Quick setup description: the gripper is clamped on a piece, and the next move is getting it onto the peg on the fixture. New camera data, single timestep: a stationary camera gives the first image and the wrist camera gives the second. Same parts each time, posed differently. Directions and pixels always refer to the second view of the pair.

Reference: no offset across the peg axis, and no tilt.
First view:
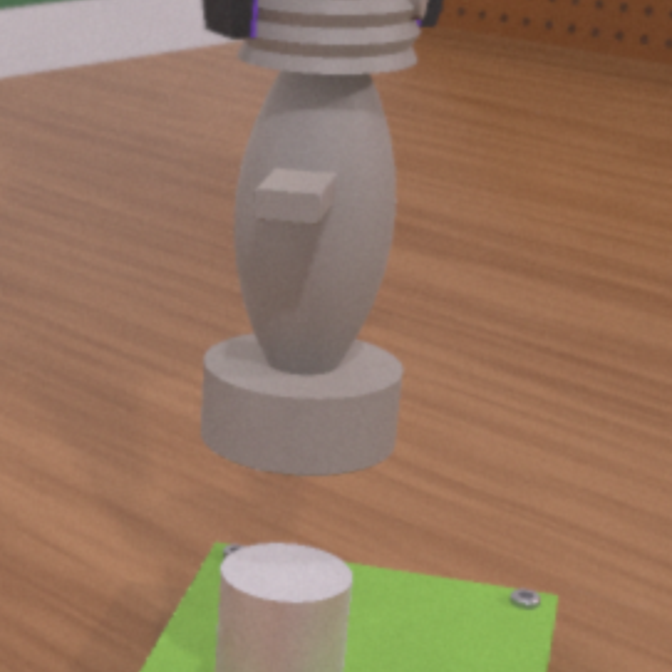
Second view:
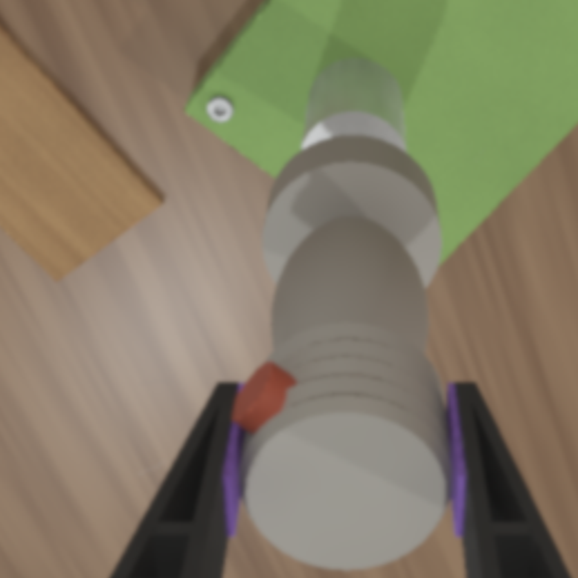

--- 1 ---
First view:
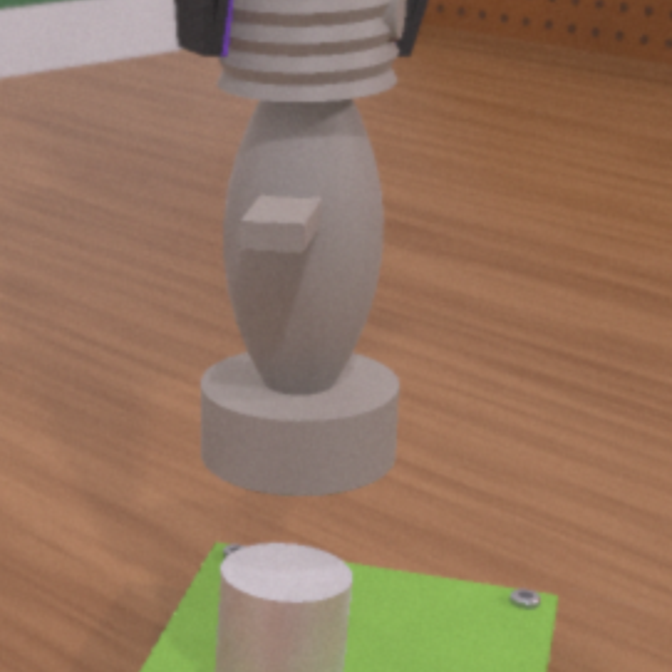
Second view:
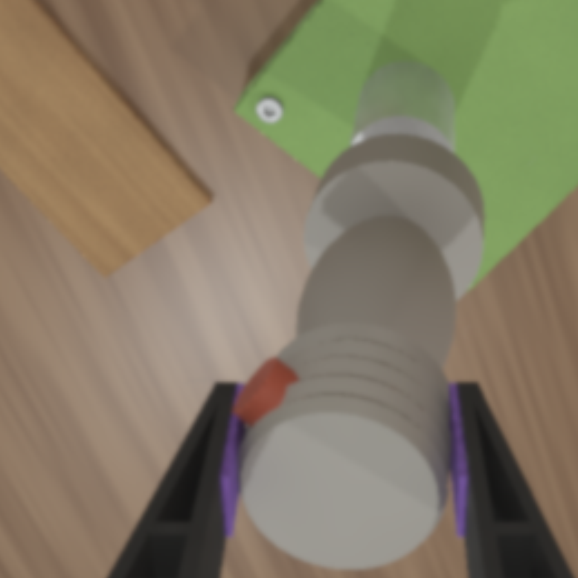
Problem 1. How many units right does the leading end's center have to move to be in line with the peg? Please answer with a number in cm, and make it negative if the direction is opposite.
0.0
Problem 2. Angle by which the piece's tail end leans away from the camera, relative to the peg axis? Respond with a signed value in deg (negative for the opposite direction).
0
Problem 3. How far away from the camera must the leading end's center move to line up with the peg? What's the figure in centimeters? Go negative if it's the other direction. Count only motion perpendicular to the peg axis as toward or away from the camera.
0.0
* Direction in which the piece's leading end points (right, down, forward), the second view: [0.12, -0.48, 0.87]

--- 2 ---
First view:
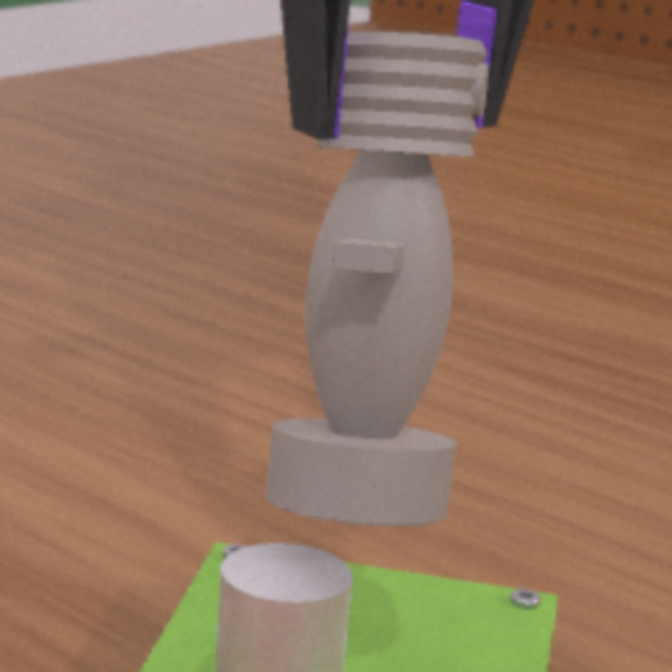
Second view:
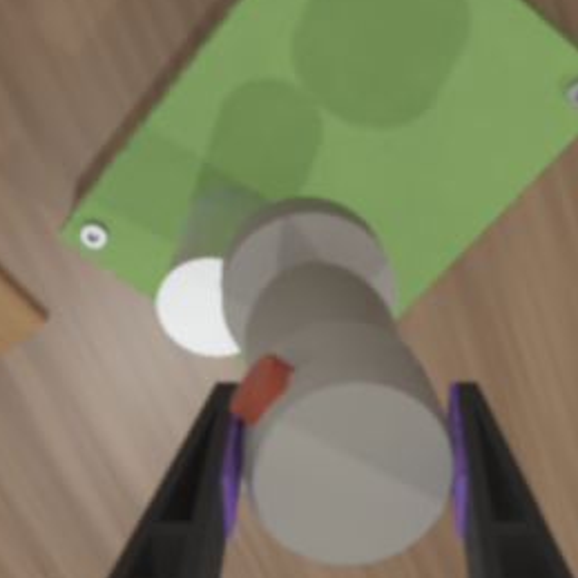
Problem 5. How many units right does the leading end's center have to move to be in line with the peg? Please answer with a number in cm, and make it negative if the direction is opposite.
-1.4
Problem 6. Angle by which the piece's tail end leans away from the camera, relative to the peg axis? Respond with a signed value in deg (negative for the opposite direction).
-12
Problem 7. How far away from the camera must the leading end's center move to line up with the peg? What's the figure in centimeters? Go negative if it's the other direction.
1.2
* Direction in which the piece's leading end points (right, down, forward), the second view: [-0.13, -0.29, 0.95]

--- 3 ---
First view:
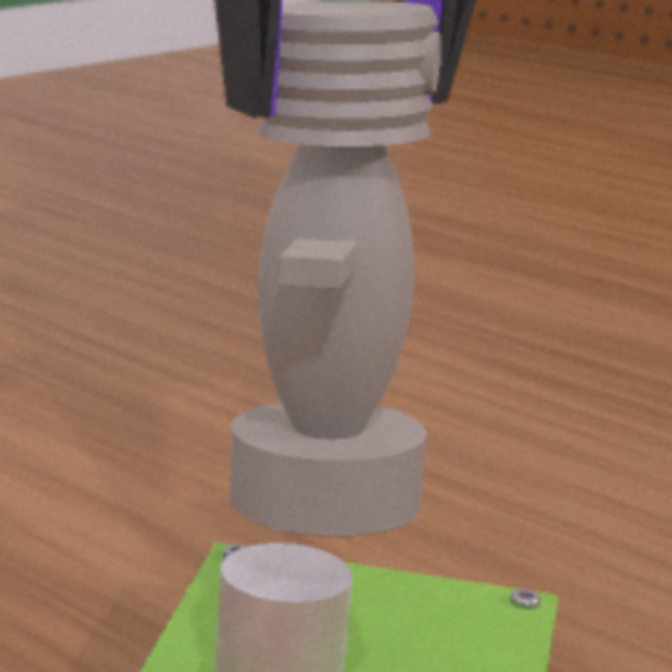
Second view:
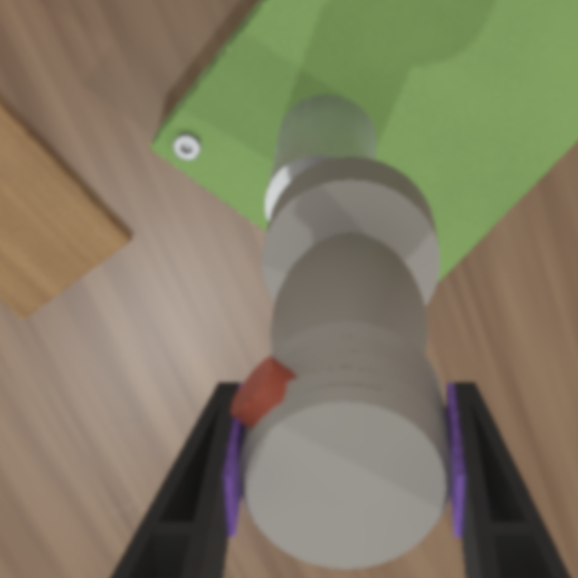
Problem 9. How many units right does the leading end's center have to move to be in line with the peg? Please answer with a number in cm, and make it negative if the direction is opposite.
-0.5
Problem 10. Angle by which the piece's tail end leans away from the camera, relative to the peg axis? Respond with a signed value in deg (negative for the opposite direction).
-4
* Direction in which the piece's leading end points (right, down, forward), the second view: [0.00, -0.41, 0.91]

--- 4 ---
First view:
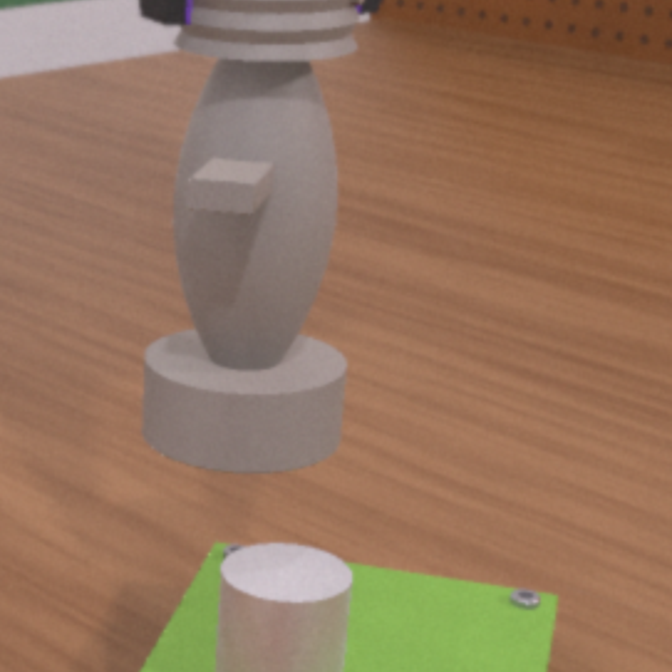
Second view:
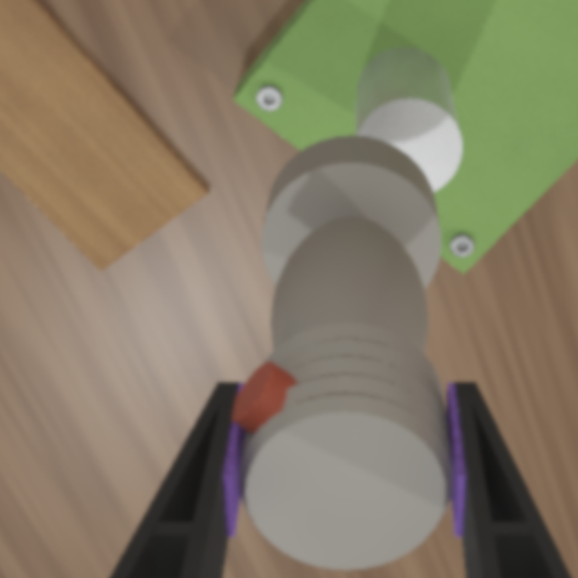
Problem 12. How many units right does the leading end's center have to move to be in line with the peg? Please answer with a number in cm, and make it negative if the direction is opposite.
1.0
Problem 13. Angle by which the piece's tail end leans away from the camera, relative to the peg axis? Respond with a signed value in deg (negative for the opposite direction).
0
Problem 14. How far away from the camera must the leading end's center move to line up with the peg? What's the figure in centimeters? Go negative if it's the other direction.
-0.1
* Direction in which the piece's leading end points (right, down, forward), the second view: [0.00, -0.47, 0.88]
